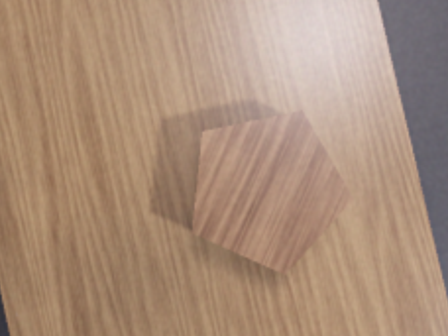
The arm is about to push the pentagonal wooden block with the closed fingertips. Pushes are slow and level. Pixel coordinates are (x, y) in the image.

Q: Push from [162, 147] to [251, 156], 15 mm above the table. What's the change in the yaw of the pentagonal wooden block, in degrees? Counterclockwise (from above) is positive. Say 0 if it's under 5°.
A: -17
